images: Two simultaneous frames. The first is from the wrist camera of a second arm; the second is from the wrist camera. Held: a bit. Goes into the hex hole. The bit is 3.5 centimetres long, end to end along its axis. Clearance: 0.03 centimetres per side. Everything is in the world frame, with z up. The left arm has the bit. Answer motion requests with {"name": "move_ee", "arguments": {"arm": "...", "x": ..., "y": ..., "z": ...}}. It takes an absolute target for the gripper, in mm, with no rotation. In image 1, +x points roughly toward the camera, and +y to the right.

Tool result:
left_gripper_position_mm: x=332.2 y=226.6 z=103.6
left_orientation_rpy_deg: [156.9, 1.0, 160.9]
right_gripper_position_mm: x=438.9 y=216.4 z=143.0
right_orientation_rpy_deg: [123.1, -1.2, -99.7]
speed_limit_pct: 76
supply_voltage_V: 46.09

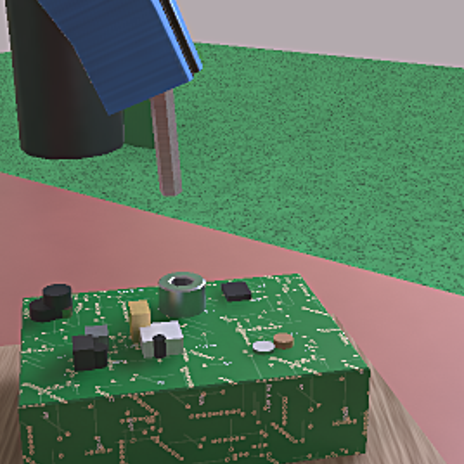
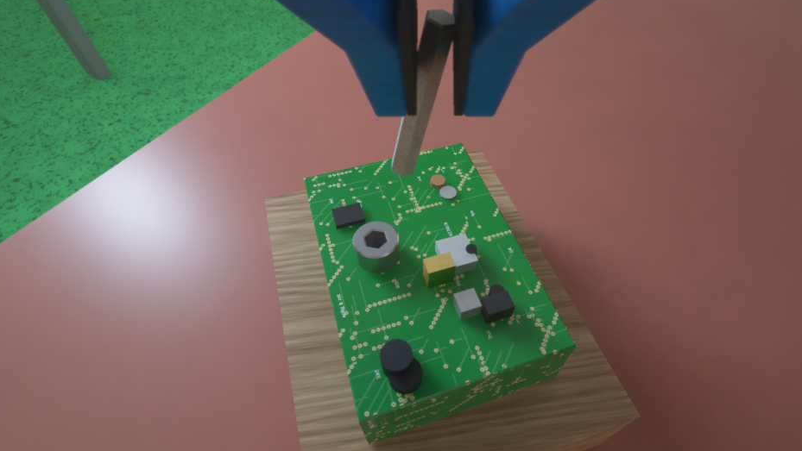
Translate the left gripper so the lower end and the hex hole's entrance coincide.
{"name": "move_ee", "arguments": {"arm": "left", "x": 324.7, "y": 229.7, "z": 76.8}}
